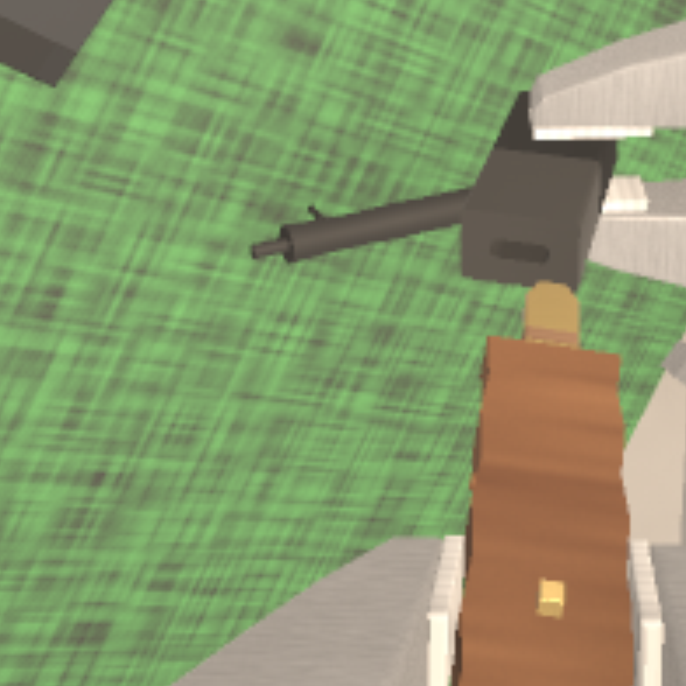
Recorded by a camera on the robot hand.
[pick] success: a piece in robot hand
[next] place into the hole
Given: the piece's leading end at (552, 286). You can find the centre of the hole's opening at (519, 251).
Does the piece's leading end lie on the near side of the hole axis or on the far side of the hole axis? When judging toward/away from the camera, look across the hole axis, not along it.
Far side

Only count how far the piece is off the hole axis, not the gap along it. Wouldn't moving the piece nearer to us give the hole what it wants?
Yes

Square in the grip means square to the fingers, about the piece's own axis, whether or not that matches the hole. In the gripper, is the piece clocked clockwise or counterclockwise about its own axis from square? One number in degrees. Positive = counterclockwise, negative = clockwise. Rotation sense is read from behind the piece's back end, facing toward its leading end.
-8.5

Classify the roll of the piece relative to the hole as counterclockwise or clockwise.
Clockwise

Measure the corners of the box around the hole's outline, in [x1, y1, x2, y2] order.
[489, 238, 549, 264]

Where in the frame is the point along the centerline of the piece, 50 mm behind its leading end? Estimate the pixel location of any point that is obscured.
(545, 551)

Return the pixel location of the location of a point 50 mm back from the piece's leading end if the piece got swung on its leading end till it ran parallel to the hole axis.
(467, 541)

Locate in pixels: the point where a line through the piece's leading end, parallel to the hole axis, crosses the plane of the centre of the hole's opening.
(555, 276)
